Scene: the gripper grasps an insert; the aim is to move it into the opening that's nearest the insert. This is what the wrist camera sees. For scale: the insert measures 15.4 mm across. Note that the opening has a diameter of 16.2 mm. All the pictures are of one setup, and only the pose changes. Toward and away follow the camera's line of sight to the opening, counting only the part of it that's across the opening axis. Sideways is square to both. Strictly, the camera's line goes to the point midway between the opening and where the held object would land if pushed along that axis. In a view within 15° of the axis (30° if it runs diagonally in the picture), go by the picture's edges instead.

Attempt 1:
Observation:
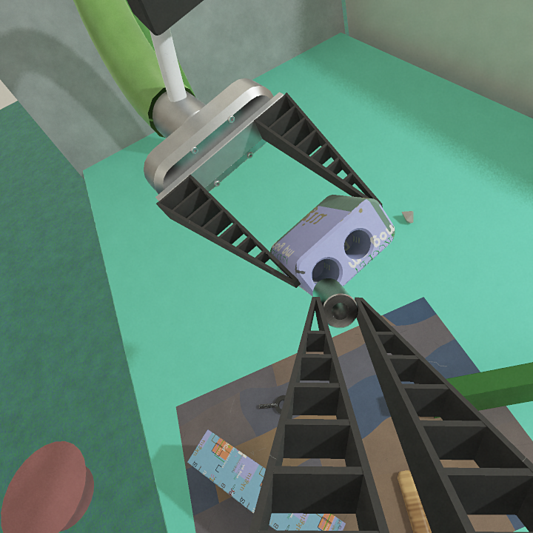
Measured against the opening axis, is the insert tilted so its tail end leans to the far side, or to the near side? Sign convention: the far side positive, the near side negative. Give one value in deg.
-15
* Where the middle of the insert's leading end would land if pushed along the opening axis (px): [317, 286]

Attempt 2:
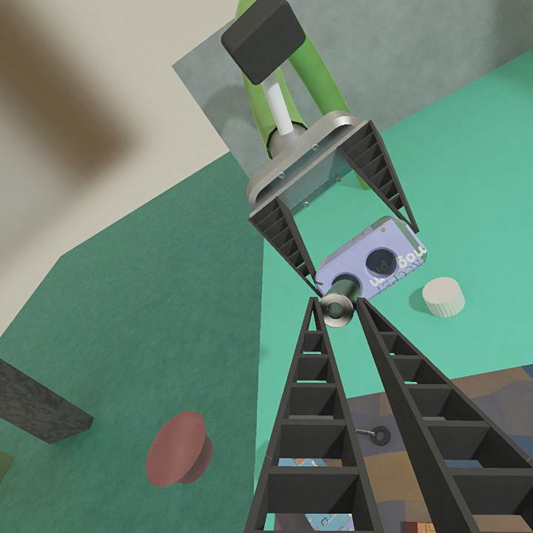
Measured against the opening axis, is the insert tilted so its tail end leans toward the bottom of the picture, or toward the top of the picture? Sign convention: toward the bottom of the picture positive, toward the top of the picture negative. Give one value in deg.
0
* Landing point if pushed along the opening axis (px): [345, 285]

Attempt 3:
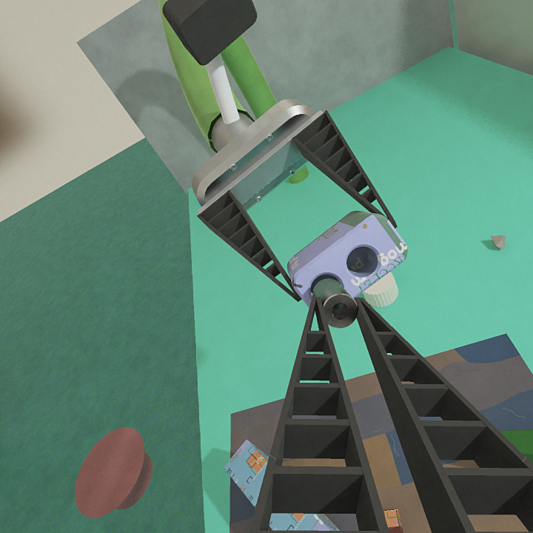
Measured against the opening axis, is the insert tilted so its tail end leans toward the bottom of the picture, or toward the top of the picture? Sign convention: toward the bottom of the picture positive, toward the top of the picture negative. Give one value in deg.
0
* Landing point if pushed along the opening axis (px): [326, 290]
